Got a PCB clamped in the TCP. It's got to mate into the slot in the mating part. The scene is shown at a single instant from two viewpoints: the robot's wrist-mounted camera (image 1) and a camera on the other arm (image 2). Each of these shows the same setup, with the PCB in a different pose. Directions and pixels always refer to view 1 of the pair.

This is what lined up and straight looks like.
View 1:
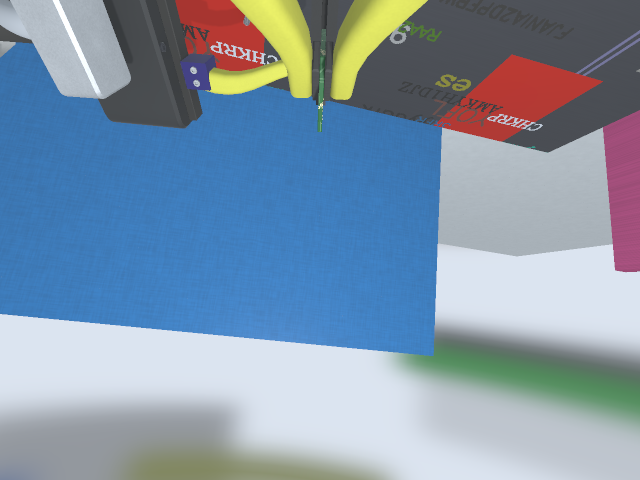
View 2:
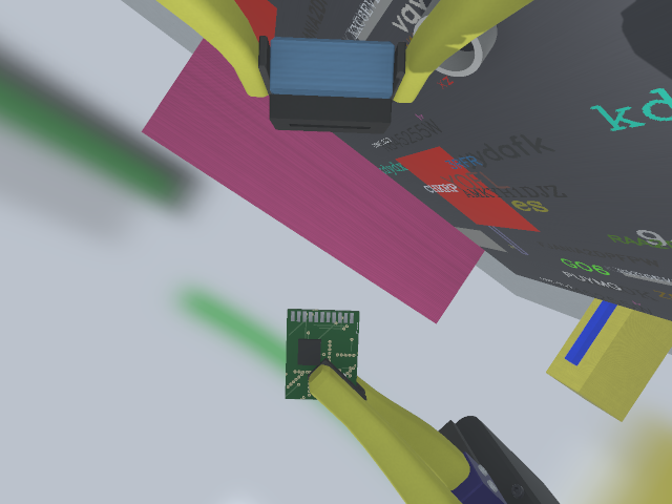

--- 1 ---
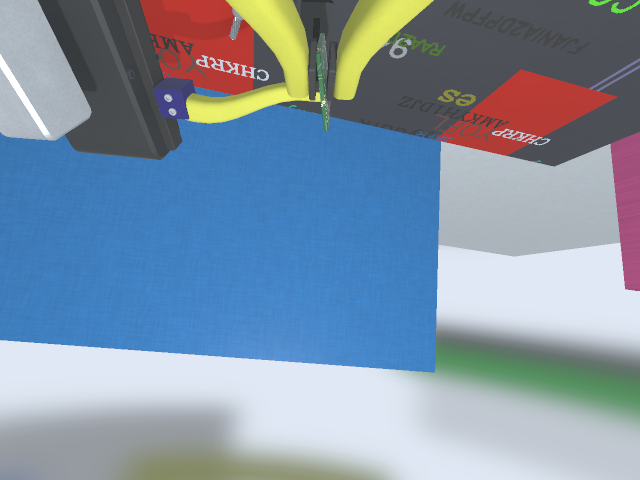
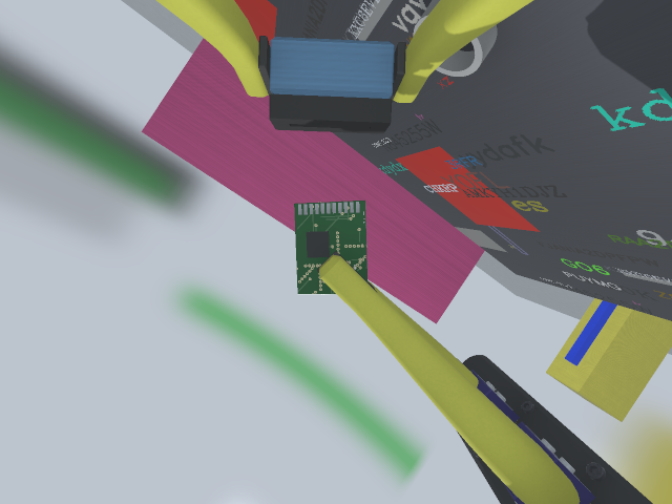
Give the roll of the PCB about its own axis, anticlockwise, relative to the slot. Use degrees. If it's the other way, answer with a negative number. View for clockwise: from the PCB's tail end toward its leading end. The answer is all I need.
9

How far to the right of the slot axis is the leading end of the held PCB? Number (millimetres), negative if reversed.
4.5

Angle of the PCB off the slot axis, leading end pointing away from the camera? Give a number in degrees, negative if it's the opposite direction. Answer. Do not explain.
4

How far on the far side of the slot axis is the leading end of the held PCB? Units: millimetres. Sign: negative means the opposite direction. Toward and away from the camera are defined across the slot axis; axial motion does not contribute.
-0.7

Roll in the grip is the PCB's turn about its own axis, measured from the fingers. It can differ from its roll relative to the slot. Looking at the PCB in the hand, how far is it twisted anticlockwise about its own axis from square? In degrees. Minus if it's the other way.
9

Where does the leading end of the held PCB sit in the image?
(325, 68)

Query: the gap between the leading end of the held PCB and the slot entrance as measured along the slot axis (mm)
24.0 mm

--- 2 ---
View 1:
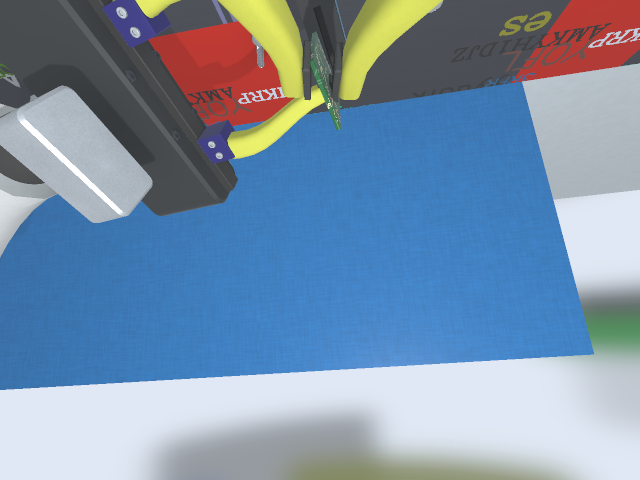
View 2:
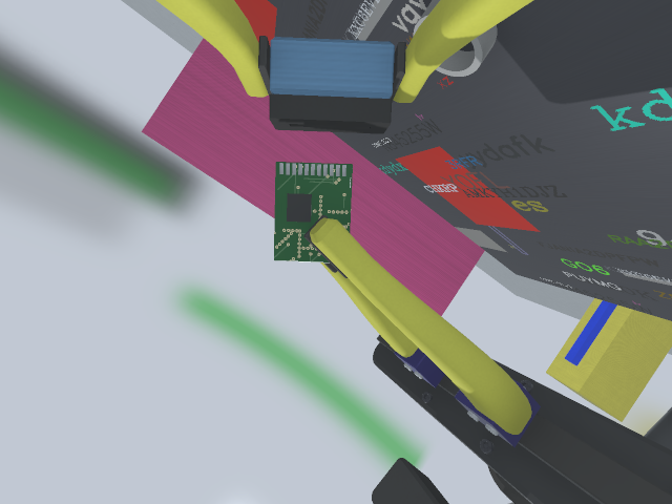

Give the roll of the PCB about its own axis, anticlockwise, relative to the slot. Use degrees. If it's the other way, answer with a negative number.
3

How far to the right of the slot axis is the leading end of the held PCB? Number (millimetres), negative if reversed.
-0.2

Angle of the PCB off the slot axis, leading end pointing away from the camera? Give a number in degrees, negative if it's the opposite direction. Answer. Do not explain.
0

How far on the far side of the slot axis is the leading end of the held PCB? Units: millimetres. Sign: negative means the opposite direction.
5.0

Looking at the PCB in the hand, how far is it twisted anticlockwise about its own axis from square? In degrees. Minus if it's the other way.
25

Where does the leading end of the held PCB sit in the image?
(326, 64)

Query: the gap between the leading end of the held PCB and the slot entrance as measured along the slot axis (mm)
12.0 mm
